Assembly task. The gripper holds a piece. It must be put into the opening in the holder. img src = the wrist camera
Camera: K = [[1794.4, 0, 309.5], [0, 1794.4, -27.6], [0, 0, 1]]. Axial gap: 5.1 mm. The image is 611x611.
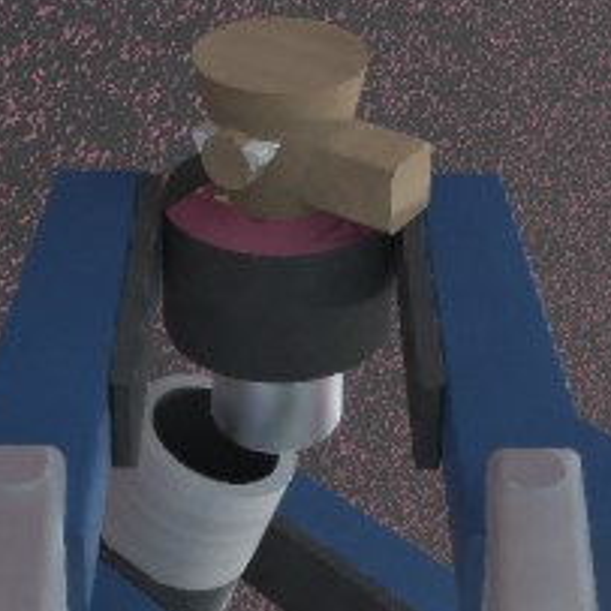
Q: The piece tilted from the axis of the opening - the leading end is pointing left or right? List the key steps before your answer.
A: Leading end at [276, 414]
30 mm back along its center line: [279, 158]
If it were straight, that would be at [391, 182]
The difference has a component of 111.2 px left
At about 10.33 px/mm, that's 111.2 / 10.33 = 10.8 mm
Its back end leans asin(10.8 / 30) = 21° that way, so its leading end points right
Final answer: right
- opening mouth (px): [216, 433]
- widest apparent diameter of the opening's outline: 137 px
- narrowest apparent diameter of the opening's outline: 85 px
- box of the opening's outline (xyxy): [151, 386, 279, 484]
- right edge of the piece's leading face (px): [336, 424]
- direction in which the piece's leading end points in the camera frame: [-0.02, 0.92, 0.39]
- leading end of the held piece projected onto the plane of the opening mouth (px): [258, 450]
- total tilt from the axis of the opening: 21°
